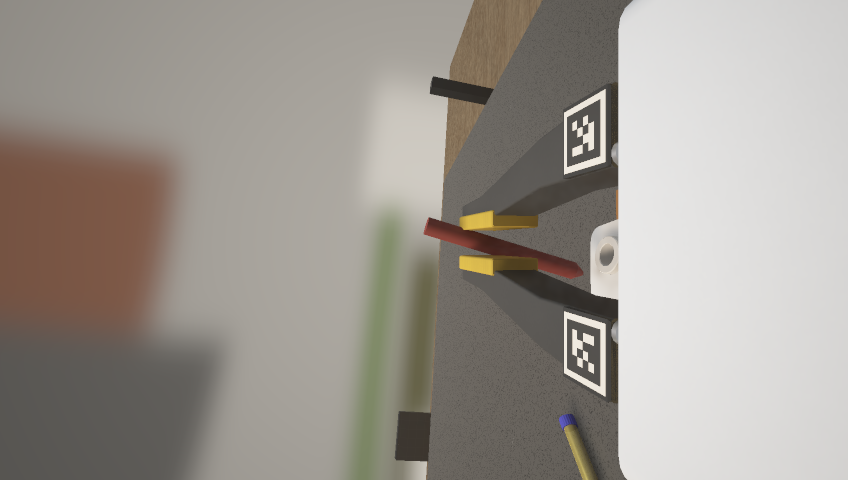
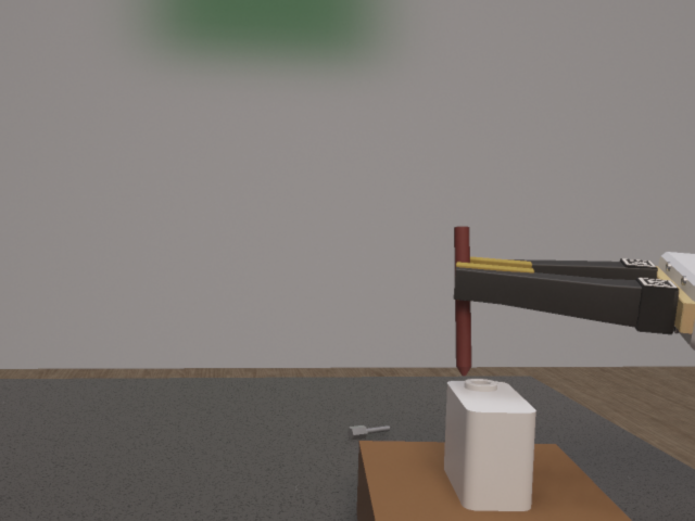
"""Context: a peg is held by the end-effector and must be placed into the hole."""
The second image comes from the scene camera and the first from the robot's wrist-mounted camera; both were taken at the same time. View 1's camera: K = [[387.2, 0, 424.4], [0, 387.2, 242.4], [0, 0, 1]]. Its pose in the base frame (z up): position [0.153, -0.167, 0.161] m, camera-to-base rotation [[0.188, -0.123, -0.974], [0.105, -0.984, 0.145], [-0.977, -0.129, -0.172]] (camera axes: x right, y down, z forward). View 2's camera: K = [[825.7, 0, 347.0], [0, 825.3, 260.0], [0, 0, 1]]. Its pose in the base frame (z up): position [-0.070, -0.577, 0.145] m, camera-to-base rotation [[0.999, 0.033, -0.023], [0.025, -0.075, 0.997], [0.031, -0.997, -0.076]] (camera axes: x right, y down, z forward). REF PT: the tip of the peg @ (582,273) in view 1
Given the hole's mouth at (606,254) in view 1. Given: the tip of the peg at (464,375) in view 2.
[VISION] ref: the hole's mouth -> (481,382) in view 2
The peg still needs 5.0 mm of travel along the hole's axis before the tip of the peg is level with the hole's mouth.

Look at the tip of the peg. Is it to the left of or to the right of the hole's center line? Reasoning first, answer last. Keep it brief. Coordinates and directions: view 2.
Leading end at (464,375), hole at (481,382)
Gap along the axis ≈ 5.0 mm
Pushed straight in, it lands at (463,385)
Its miss has a component of 17.3 px to the left
Scale that way ≈ 1.9 px/mm
Offset = 17.3 / 1.9 = 9.1 mm
Answer: left
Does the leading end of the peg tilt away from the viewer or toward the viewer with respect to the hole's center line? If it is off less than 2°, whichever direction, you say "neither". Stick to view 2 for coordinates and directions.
toward
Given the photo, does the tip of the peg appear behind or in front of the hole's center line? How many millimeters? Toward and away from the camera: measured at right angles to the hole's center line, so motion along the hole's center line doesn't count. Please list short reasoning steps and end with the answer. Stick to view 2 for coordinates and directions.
View 2: leading end at (464,375), hole at (481,382)
View 1: leading end at (582,273), hole at (606,254)
Let g be the gap along the axis, d the offset away from view 2's camera, and s the offset to the right in view 2
s ≈ -9.1 mm
In view 2 it looks 2.7 mm out along the axis: 0.98 g + 0.21 d = 2.7
In view 1 it looks 10.6 mm across the axis (down is positive): -1.0 d - 0.05 s = 10.6
Solving: g = 4.9 mm, d = -10.1 mm
Answer: in front, 10.1 mm
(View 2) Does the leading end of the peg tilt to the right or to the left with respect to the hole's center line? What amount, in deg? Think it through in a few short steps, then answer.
Leading end at (464,375)
50 mm back along its center line: (462,281)
If it were straight, that would be at (468,281)
The difference has a component of 5.7 px to the left
At about 1.91 px/mm, that's 5.7 / 1.91 = 3.0 mm
Its tail end leans asin(3.0 / 50) = 3° that way, so its leading end points to the right
Answer: right, 3°
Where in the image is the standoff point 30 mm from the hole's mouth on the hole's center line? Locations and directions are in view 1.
(546,246)
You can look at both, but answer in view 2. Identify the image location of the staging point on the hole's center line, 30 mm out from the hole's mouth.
(483,327)
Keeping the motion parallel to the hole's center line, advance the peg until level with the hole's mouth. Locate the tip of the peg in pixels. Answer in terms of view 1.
(591,274)
